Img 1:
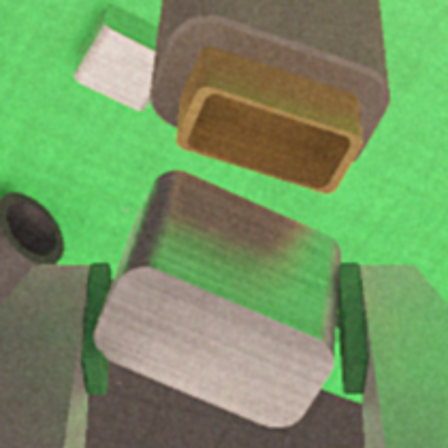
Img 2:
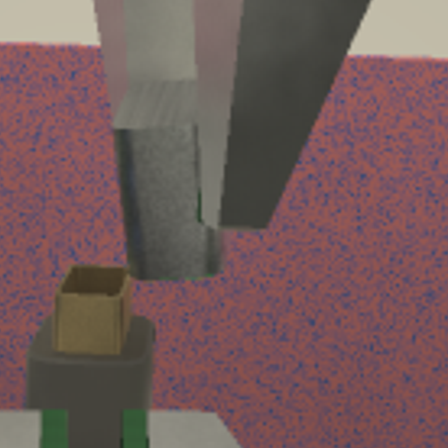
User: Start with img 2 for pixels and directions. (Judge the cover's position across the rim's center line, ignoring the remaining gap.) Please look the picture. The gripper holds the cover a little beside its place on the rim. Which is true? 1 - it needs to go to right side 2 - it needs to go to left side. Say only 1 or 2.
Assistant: 2
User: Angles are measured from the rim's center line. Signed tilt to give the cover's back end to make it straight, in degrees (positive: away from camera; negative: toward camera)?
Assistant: +8°
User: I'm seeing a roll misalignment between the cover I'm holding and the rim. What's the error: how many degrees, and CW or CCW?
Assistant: 2° CW
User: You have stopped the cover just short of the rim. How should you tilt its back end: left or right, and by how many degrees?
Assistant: Right, 8°
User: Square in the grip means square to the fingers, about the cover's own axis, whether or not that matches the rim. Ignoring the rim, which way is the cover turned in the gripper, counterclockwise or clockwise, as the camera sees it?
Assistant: It's turned clockwise in the gripper.
